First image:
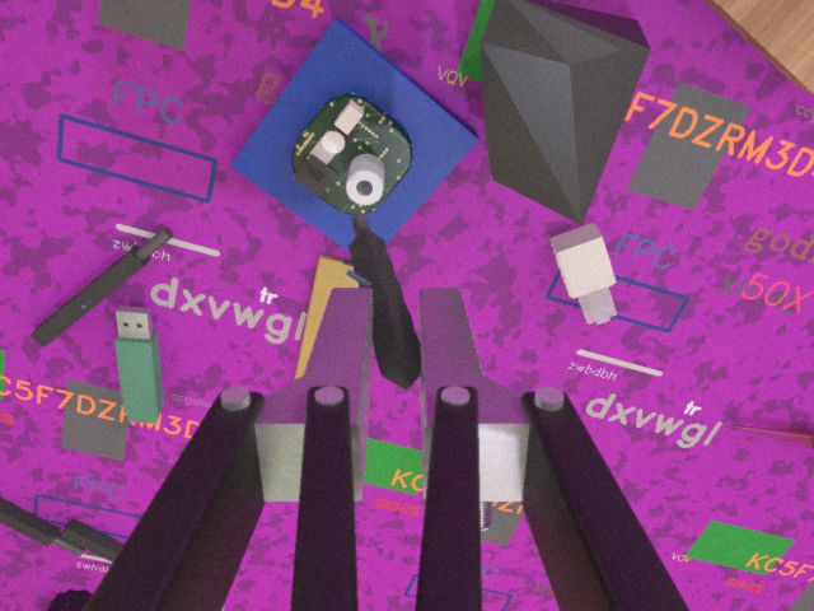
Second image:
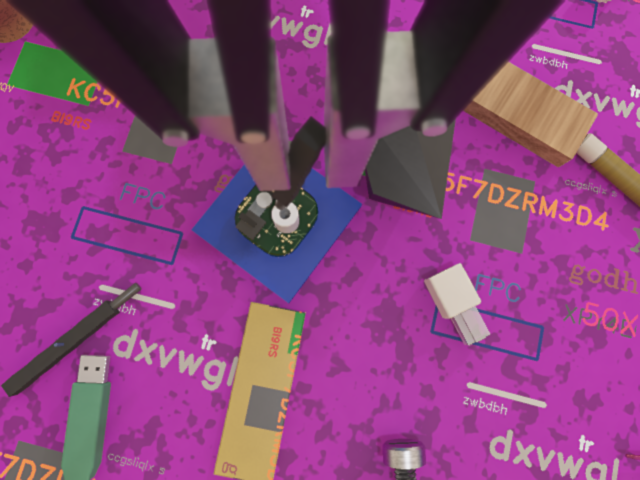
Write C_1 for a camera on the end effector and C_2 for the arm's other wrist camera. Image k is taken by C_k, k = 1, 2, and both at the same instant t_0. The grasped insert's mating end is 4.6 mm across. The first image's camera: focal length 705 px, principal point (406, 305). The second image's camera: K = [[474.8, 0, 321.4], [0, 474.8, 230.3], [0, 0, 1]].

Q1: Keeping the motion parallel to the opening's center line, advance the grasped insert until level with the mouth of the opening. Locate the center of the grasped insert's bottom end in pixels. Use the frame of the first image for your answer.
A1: (363, 192)
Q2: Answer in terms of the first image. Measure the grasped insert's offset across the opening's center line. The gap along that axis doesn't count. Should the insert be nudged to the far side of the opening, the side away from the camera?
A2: No
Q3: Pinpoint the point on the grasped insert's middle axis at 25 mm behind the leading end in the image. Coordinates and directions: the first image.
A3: (371, 260)
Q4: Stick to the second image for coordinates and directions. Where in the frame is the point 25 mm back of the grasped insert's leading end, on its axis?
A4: (288, 187)
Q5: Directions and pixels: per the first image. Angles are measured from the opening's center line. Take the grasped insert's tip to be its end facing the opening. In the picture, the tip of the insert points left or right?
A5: left
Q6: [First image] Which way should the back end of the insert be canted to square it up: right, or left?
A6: It should be canted left.
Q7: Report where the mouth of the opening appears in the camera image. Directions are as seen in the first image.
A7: (364, 188)
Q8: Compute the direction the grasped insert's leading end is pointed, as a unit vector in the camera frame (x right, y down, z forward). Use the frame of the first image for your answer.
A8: [-0.18, -0.50, 0.85]
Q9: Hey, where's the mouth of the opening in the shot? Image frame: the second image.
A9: (284, 213)
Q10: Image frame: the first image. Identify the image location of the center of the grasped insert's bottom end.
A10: (359, 221)
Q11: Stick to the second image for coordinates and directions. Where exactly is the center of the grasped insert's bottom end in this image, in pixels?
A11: (280, 204)
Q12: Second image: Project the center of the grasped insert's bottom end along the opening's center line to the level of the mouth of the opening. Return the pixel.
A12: (284, 216)
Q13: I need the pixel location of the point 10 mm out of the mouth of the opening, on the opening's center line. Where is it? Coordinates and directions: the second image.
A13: (283, 208)
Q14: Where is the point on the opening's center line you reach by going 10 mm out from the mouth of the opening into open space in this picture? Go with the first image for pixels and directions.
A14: (362, 200)
